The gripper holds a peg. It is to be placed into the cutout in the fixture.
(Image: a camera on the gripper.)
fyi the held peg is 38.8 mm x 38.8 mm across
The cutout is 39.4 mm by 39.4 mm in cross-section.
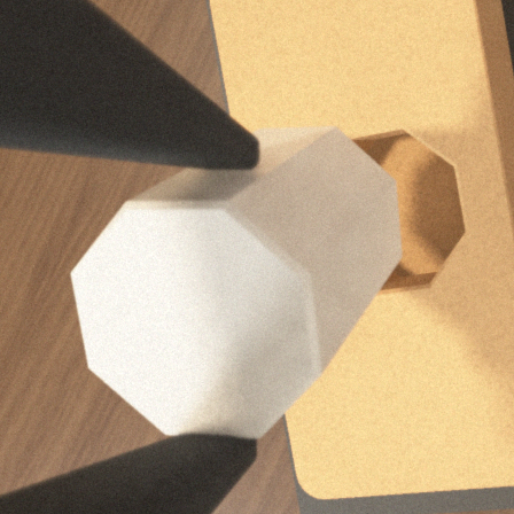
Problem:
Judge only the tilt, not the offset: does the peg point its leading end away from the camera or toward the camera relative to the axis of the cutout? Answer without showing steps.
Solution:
away

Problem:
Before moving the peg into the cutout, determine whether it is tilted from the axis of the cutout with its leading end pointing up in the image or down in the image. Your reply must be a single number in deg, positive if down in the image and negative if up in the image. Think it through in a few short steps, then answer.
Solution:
Leading end at (309, 218)
50 mm back along its center line: (206, 312)
If it were straight, that would be at (178, 248)
The difference has a component of 69.4 px down in the image
At about 6.41 px/mm, that's 69.4 / 6.41 = 10.8 mm
Its rear end leans asin(10.8 / 50) = 12° that way, so its leading end points up in the image
Answer: -12

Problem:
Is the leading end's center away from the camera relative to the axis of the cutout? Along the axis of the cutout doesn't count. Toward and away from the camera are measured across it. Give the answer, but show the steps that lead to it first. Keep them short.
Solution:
Leading end at (309, 218), cutout at (384, 212)
Gap along the axis ≈ 43.5 mm
Pushed straight in, it lands at (379, 202)
Its miss has a component of 2.3 px away from the camera
Scale that way ≈ 3.74 px/mm
Offset = 2.3 / 3.74 = 0.6 mm
Answer: yes
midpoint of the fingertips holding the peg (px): (230, 298)
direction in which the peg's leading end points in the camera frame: [0.19, -0.29, 0.94]
